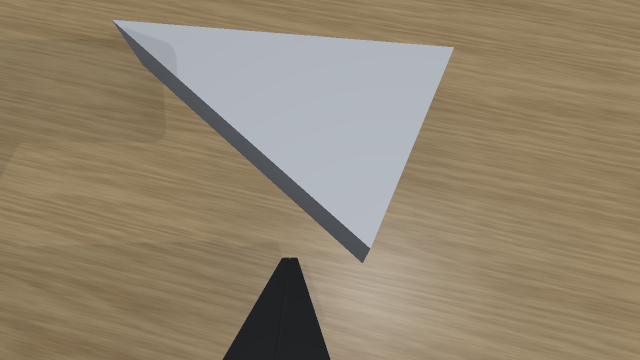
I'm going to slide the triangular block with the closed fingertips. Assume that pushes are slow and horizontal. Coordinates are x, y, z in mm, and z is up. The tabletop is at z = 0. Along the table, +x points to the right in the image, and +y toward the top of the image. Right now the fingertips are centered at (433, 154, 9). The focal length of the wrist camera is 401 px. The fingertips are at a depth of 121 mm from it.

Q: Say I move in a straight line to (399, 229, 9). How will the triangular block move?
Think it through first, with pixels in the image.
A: The push goes from (290, 264) to (203, 58).
In the image, it goes mostly up.
The center of mass is at (307, 115). Projected to the push's height, it's at (307, 120).
The push's line passes left of the center of mass.
Pushing up, left of the center of mass, turns it clockwise.
Answer: It slides, and turns clockwise by about 15° (seen from above).

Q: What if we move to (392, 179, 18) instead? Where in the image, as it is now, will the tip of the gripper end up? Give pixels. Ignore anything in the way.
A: (153, 175)

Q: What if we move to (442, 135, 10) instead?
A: (319, 328)

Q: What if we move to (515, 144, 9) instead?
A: (572, 298)
